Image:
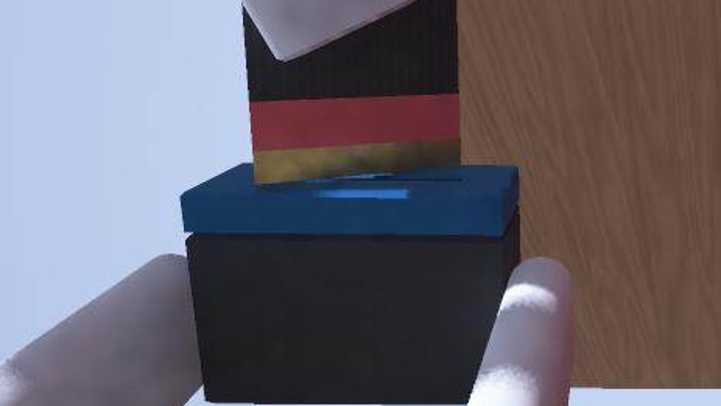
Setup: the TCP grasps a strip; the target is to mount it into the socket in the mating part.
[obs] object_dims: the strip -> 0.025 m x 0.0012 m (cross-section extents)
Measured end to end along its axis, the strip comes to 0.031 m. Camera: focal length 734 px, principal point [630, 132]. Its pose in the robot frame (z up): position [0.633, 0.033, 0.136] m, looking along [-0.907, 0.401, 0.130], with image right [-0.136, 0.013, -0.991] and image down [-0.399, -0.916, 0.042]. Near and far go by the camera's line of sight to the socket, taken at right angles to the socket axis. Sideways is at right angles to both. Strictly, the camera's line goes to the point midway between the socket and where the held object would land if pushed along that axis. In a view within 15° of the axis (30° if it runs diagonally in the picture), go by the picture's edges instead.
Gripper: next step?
Swing the strip's tail end 2° toward the camera, pivoting on its leading end. Turn it 27° clockwise, as seen from its tail end. Then push it straight in.
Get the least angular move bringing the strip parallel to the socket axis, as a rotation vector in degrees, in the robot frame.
[0, 0, -2]
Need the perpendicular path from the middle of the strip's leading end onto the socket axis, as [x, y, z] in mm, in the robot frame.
[0.1, 0.0, 0.2]
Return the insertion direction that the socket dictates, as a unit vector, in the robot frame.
[-0.58, -0.81, 0.08]
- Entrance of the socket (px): [362, 177]
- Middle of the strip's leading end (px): [363, 174]
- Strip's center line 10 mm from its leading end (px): [360, 97]
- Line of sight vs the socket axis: 75°
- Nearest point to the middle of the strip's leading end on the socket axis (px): [361, 174]
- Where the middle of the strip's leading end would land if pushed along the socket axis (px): [363, 177]
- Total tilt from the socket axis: 2°
